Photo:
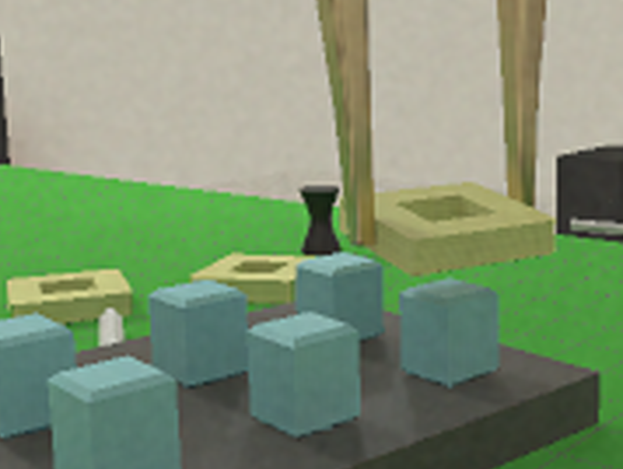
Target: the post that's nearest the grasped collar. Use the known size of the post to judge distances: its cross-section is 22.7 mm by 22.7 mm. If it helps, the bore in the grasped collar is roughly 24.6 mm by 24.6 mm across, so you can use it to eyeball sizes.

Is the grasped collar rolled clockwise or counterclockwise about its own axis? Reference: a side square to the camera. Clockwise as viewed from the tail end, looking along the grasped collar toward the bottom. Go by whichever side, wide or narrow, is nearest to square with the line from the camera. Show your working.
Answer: Across its bottom, its midline runs from (371, 251) to (511, 231)
Square to the camera, that would run from (363, 239) to (524, 244)
So it's rolled about 30° counterclockwise
=> Counterclockwise
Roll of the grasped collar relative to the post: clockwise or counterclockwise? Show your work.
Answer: Across its bottom, its midline runs from (371, 251) to (511, 231)
Matched to the post, that would run from (382, 257) to (500, 227)
So it's rolled about 14° clockwise
=> Clockwise
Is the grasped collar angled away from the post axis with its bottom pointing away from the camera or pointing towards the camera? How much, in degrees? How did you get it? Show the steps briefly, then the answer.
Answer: If it were straight, the grasped collar would be seen about 78° from end-on
It's seen about 73° from end-on
Its tail end leans 78 - 73 = 5° towards the camera, so its bottom points away from the camera
=> Away, 5°
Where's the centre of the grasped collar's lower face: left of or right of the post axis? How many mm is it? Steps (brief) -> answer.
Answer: Bottom at (444, 241), post at (448, 288)
Gap along the axis ≈ 15.2 mm
Pushed straight on, it lands at (445, 287)
Its miss has a component of 3.7 px left
Scale that way ≈ 3.07 px/mm
Offset = 3.7 / 3.07 = 1.2 mm
=> Left, 1.2 mm
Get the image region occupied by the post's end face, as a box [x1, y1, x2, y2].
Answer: [408, 278, 489, 298]
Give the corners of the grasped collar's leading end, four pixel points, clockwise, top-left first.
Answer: (337, 229), (471, 212), (557, 253), (411, 277)
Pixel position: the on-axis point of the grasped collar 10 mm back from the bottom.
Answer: (445, 211)
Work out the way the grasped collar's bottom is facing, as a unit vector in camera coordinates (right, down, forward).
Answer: [-0.03, 0.96, 0.27]
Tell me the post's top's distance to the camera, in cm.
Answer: 34.1 cm
